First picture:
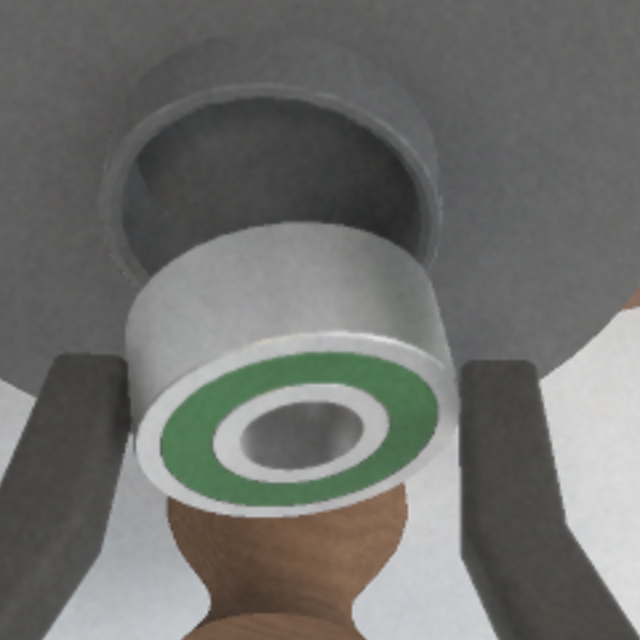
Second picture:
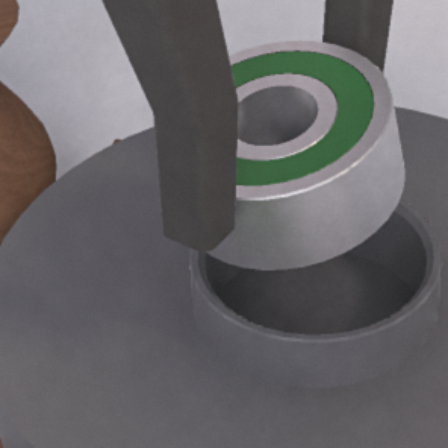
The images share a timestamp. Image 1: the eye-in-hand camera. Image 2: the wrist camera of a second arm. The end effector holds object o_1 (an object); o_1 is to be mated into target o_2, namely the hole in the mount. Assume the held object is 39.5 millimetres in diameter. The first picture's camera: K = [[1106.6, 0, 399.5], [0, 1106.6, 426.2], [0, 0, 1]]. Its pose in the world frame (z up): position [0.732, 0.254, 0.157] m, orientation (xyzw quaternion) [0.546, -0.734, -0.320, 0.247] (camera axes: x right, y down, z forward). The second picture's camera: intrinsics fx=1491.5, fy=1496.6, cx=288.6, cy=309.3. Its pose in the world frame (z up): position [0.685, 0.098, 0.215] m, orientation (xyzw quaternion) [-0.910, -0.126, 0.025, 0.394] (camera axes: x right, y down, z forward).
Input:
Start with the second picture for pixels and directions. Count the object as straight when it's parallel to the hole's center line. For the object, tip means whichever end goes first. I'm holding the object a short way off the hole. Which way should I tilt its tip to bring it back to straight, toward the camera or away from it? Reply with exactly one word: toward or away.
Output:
toward
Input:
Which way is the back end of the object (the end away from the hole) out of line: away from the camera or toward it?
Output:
Toward it
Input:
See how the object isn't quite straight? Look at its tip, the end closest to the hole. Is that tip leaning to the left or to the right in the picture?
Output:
Right
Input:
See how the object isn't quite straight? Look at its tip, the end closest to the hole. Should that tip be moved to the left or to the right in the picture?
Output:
Left
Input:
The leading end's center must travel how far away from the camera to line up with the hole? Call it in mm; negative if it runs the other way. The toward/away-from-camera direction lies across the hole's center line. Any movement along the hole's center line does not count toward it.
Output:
0
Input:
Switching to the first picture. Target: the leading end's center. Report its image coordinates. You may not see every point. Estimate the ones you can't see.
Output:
(284, 331)
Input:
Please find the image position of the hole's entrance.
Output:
(272, 231)
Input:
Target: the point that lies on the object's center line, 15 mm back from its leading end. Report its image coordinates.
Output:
(300, 429)
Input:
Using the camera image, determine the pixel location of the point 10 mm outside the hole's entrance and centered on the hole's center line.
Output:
(269, 284)
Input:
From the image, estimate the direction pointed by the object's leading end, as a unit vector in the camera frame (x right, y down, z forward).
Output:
[-0.19, -0.83, 0.53]
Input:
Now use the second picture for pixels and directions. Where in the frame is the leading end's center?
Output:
(291, 186)
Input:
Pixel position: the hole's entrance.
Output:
(315, 253)
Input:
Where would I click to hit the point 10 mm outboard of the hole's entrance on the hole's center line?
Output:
(315, 209)
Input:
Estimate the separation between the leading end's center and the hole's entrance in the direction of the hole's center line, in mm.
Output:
15 mm
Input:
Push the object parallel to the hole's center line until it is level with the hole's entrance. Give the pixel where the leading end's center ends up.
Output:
(292, 251)
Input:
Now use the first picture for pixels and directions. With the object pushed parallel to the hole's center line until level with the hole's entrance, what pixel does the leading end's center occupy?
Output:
(287, 252)
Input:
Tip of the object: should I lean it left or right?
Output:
Right.
